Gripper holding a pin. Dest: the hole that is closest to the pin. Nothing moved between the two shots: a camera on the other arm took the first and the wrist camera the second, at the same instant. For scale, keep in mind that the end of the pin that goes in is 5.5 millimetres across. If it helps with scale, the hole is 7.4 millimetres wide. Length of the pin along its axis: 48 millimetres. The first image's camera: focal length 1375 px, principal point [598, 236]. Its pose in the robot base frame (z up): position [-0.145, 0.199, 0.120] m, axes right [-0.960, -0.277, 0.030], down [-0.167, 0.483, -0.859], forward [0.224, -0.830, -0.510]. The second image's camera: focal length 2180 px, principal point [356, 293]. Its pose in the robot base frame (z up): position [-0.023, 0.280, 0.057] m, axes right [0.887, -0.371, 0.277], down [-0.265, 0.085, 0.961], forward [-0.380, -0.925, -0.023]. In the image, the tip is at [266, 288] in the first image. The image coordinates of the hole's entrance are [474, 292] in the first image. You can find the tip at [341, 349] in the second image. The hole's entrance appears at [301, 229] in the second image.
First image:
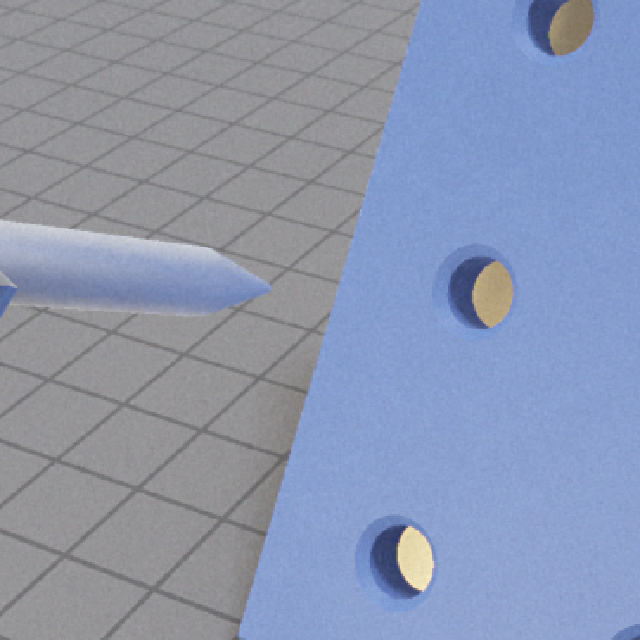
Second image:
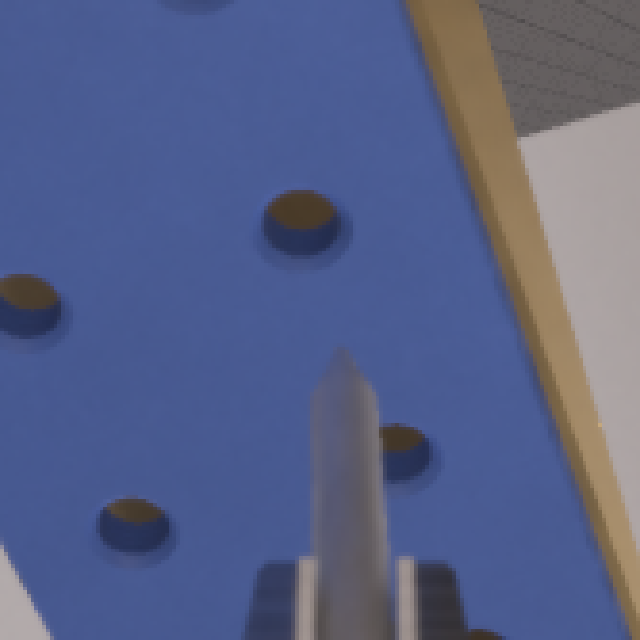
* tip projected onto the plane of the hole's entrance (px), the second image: [339, 195]
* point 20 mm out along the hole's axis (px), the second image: [298, 344]
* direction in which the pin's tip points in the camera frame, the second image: [-0.03, -0.52, 0.85]
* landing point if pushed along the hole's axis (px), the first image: [429, 301]
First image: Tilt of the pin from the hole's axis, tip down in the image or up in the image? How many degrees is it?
1° down
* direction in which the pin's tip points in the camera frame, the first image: [0.42, 0.10, 0.90]
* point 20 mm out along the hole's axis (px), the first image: [362, 281]
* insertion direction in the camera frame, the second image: [-0.01, -0.52, 0.85]
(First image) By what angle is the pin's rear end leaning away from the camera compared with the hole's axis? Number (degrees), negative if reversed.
1
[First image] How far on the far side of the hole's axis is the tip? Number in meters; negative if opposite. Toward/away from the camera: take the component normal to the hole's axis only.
0.0050
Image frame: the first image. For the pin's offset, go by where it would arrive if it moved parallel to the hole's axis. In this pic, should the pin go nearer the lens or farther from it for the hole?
Nearer
